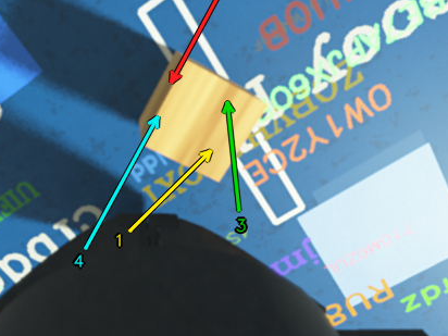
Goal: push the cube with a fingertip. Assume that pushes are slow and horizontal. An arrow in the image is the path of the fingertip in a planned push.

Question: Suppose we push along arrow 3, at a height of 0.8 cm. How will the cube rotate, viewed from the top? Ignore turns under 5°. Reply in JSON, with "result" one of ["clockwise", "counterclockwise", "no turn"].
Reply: {"result": "counterclockwise"}
